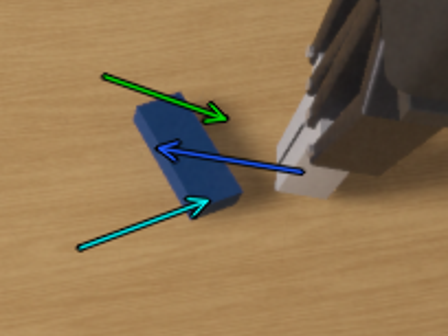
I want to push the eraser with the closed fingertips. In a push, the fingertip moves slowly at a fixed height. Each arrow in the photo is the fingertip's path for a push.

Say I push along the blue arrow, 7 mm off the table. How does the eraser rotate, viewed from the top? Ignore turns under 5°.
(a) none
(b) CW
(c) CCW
b
